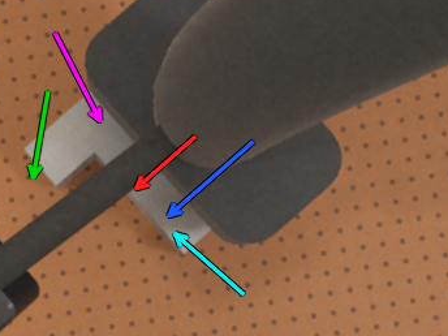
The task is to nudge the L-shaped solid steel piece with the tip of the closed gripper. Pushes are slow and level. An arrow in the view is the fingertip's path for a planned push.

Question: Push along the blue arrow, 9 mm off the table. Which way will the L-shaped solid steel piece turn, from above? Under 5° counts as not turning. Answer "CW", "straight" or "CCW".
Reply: CW
